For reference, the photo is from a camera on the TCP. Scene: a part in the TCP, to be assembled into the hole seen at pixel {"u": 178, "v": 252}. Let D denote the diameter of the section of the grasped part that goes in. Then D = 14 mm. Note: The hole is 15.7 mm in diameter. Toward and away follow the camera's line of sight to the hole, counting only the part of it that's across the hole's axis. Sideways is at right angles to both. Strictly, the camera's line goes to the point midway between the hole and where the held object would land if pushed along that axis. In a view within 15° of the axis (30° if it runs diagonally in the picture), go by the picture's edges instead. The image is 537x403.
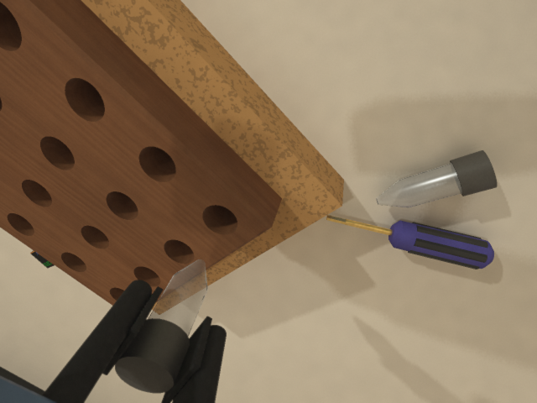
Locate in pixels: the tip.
x=200, y=262

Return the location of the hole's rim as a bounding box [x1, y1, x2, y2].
[163, 239, 194, 263]

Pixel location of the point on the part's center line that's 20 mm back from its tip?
x=182, y=300

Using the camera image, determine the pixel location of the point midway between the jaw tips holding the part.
x=172, y=320

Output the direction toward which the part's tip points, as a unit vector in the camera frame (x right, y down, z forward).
[0.14, -0.49, 0.86]

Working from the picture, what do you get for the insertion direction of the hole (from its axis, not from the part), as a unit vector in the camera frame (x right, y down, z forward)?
[0.23, -0.55, 0.80]

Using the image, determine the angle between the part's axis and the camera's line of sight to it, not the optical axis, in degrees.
46

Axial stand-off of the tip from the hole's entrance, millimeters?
13.9 mm

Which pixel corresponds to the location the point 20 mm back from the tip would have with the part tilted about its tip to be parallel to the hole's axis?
x=177, y=302

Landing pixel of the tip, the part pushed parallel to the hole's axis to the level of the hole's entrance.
x=213, y=240

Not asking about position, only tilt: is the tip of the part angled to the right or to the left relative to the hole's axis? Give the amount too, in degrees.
2° left

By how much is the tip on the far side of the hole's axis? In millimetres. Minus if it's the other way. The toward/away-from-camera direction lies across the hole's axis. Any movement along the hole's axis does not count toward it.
-19.8

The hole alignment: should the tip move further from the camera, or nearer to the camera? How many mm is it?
19.8 mm further

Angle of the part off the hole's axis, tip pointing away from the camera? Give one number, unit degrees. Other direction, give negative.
7

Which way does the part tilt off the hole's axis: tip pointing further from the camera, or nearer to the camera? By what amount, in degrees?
7° further

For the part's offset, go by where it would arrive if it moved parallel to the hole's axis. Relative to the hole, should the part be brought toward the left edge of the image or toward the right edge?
It should be brought toward the left edge.
